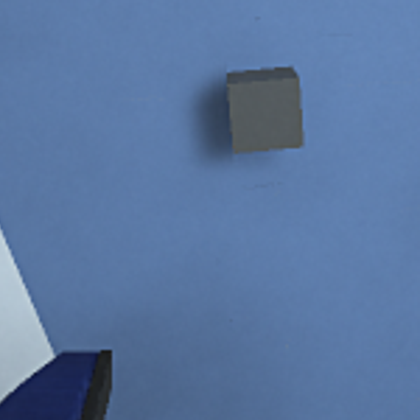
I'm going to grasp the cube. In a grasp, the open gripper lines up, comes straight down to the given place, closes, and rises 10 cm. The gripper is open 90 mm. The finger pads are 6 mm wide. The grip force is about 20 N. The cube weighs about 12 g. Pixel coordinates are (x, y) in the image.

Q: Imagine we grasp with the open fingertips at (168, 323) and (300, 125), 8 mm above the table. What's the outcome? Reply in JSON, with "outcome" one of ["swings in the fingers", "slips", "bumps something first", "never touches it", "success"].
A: {"outcome": "bumps something first"}
